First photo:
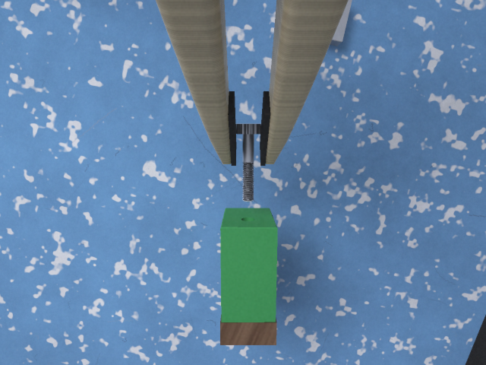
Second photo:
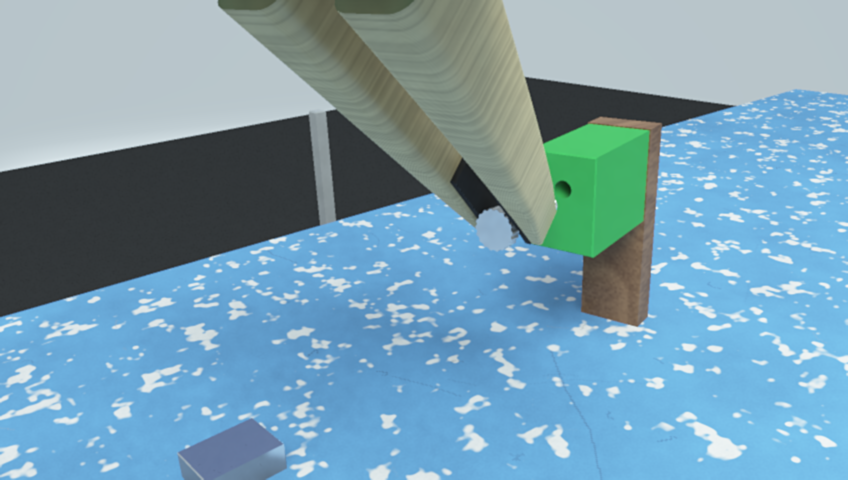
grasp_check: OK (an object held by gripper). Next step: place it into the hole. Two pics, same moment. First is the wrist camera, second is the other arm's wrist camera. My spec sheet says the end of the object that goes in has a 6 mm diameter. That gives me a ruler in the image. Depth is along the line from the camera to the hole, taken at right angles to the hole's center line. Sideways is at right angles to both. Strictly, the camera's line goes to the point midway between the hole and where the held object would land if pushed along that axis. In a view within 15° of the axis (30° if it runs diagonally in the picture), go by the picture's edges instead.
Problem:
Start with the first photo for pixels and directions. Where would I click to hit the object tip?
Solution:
(248, 200)
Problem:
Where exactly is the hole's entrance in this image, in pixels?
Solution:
(248, 219)
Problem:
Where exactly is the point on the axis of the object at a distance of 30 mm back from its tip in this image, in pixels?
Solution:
(248, 142)
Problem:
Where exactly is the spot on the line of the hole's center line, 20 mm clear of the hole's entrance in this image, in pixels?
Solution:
(248, 180)
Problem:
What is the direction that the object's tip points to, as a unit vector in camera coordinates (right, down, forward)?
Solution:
[0.00, 0.97, 0.22]
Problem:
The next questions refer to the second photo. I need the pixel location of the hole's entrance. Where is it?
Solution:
(562, 189)
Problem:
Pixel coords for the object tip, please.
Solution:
(550, 205)
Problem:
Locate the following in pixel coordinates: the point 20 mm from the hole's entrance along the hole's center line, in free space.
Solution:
(536, 204)
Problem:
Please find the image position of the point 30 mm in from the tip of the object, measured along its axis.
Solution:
(507, 224)
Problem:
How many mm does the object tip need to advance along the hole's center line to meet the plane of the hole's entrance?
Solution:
9 mm
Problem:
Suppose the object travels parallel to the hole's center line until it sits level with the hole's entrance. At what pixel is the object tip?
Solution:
(562, 198)
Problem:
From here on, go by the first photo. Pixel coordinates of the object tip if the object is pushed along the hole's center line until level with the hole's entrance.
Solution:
(248, 217)
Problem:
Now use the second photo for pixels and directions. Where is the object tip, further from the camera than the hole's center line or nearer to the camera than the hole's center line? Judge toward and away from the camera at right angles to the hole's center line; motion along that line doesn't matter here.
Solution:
further
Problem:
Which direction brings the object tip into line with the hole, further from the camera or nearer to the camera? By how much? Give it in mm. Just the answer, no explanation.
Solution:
nearer, 2 mm
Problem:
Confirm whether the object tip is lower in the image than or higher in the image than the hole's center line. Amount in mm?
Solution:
lower, 3 mm
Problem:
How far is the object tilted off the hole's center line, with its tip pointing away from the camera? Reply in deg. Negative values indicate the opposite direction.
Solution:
2
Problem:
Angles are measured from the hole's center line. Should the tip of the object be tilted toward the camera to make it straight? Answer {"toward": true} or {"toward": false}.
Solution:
{"toward": true}
